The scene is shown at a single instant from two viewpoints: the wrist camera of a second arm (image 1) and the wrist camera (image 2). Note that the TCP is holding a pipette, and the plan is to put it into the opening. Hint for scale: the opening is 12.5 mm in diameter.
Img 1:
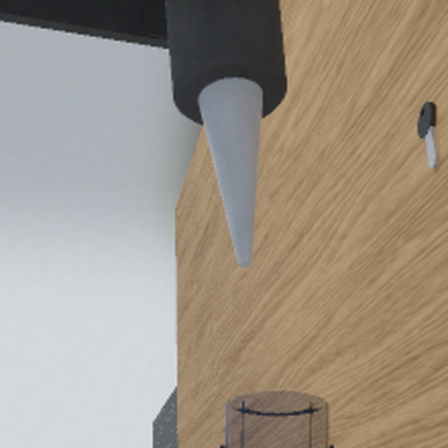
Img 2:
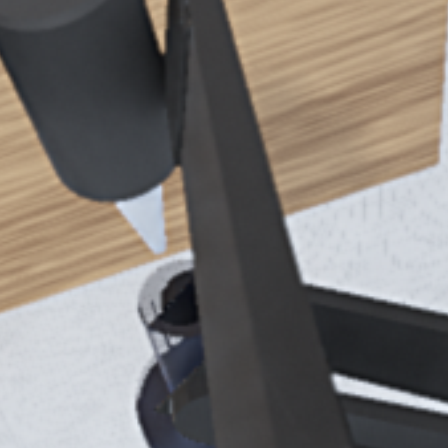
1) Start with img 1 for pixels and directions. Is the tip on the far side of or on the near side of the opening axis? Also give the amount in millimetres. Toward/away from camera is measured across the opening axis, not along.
0.0 mm
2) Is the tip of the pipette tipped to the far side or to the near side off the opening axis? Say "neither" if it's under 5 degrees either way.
neither
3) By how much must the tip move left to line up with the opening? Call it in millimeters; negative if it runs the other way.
-6.0
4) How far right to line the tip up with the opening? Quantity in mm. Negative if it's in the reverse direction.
6.0
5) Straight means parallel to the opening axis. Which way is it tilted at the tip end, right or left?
right
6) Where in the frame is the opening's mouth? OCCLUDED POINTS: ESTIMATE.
(277, 404)
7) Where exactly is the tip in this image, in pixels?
(245, 264)
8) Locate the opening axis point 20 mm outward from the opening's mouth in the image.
(278, 295)
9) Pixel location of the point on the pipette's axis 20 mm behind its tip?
(236, 159)
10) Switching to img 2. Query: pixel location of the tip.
(159, 247)
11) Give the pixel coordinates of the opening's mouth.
(183, 298)
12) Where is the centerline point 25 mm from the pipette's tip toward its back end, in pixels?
(128, 170)
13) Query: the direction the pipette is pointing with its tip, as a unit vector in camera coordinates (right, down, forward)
[0.30, 0.59, 0.75]
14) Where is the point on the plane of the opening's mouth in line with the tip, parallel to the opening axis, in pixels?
(186, 324)
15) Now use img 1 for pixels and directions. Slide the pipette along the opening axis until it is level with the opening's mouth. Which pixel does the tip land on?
(243, 404)
